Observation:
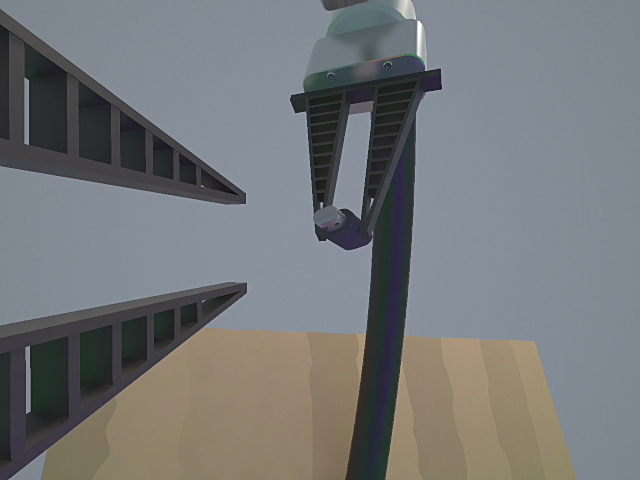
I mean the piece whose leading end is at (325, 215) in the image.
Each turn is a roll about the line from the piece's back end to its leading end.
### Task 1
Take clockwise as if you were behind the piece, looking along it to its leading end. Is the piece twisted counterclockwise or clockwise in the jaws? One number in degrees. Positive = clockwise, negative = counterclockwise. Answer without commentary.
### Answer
16
